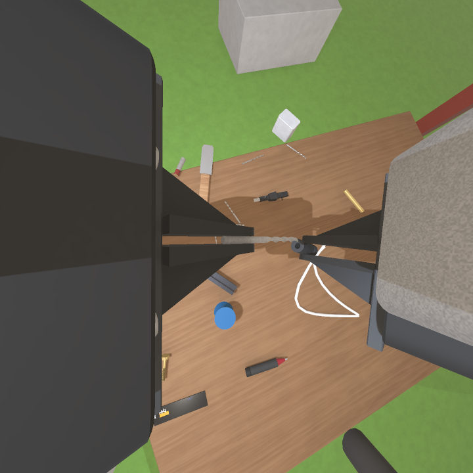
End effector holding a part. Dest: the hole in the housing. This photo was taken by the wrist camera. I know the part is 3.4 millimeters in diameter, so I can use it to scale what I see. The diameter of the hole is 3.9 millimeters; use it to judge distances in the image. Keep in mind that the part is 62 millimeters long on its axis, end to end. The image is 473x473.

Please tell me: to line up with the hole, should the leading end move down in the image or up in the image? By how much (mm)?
Down, 3.7 mm
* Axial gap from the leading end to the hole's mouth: 4.1 mm
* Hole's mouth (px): (297, 245)
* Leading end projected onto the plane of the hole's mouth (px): (299, 240)
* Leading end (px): (296, 239)
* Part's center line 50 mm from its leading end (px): (243, 239)
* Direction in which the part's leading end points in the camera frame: [0.74, 0.01, 0.67]
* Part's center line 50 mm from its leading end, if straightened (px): (245, 218)
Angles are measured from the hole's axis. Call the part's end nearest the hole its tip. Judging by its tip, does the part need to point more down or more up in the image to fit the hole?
down
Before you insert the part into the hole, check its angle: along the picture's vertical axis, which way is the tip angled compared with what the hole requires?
Up
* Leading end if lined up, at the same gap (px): (294, 244)
